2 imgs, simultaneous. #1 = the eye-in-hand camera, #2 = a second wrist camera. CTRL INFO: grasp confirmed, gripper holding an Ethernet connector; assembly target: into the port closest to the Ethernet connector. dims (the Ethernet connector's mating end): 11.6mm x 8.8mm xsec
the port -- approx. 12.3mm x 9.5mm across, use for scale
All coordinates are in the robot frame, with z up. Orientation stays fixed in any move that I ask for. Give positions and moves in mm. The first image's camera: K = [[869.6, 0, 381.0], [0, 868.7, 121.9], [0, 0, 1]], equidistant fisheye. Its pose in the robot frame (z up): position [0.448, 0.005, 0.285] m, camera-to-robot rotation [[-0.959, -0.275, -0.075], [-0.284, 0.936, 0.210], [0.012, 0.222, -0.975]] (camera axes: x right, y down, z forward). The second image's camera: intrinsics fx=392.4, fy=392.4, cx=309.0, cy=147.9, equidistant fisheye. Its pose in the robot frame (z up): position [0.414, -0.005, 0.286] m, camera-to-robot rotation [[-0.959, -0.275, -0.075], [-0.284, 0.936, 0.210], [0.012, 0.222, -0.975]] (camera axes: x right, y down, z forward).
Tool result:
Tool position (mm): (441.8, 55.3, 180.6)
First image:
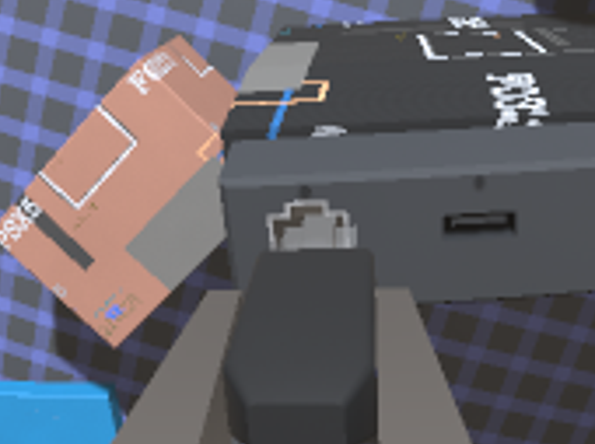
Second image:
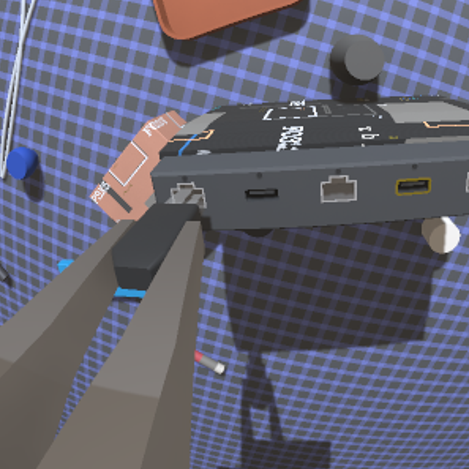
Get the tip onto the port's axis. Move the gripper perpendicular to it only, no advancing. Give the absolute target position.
(443.7, 58.2, 180.3)
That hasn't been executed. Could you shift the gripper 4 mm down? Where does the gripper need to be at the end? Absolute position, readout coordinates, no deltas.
(441.8, 55.3, 176.6)
